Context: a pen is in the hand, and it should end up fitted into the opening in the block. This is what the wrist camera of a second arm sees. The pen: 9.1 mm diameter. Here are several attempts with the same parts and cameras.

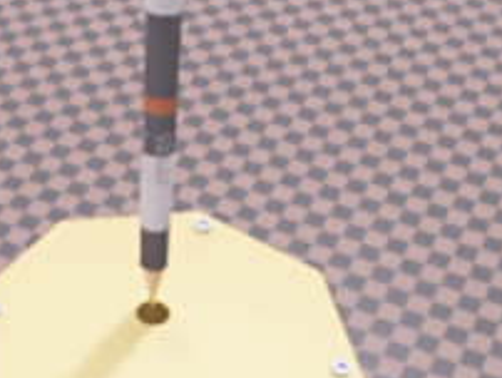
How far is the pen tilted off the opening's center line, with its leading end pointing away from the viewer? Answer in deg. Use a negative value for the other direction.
-12
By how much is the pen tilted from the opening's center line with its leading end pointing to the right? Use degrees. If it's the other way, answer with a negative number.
3
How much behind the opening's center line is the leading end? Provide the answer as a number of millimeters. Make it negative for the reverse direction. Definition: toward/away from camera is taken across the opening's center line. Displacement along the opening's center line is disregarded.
2.3
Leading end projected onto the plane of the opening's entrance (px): (151, 307)
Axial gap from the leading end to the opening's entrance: 1.4 mm

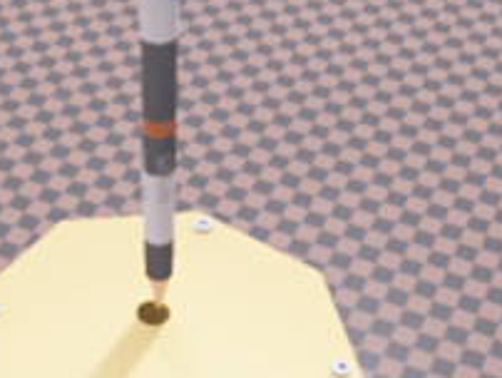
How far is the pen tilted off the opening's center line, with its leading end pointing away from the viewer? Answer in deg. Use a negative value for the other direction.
-3
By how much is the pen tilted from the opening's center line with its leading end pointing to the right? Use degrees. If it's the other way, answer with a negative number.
5
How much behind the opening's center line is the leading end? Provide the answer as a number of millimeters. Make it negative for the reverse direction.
1.6
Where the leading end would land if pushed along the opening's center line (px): (158, 309)
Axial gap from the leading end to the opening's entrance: 0.8 mm

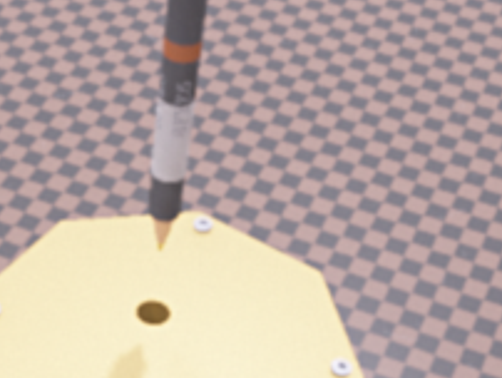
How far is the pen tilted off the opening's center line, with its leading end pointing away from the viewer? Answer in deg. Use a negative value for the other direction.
0
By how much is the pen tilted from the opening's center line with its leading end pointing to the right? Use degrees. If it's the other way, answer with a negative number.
0
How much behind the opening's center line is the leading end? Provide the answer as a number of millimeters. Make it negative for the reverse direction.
0.0
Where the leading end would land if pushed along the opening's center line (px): (153, 312)
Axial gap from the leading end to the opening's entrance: 24.4 mm

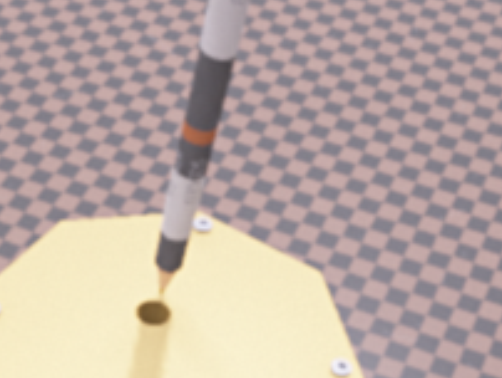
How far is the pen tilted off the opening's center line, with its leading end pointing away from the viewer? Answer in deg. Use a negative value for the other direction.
3
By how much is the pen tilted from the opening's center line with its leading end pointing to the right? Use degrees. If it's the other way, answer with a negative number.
-5
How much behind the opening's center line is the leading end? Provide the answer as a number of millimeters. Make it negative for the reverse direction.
8.3
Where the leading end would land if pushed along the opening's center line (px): (161, 294)
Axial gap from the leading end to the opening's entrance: 0.2 mm

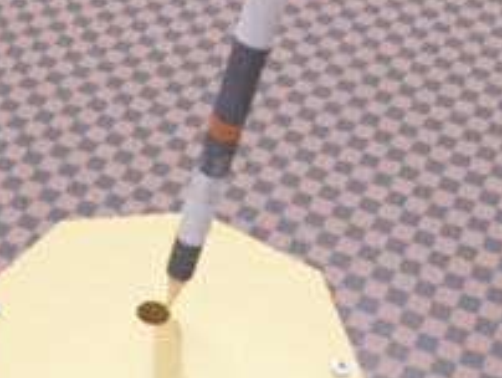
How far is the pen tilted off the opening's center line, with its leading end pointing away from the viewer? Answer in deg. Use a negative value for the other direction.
-6
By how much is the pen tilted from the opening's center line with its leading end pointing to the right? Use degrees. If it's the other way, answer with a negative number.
-8
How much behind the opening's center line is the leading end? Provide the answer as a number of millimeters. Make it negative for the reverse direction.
1.1
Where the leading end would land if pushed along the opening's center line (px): (167, 311)
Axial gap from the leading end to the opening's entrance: 1.6 mm
